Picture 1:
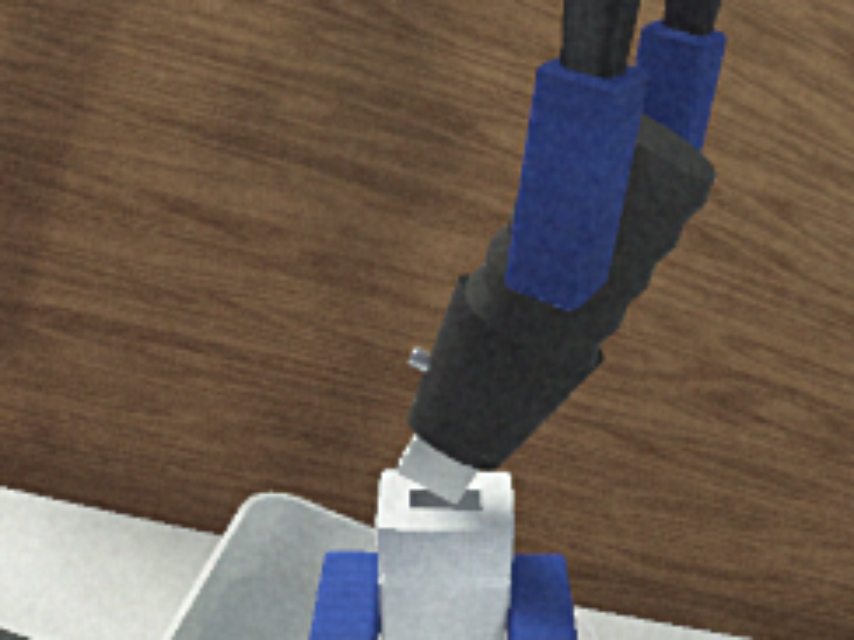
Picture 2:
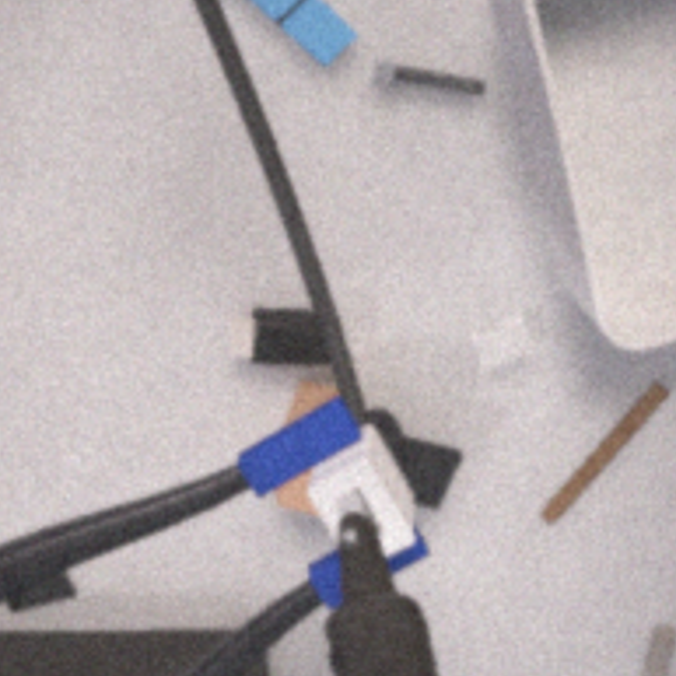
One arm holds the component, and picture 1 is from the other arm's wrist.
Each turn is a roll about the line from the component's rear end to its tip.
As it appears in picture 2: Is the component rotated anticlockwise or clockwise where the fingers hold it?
anticlockwise
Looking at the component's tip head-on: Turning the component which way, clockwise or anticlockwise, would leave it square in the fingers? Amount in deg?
anticlockwise, 16°
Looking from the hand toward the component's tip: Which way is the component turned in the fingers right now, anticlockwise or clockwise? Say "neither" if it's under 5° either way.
anticlockwise
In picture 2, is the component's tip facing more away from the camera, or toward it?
away
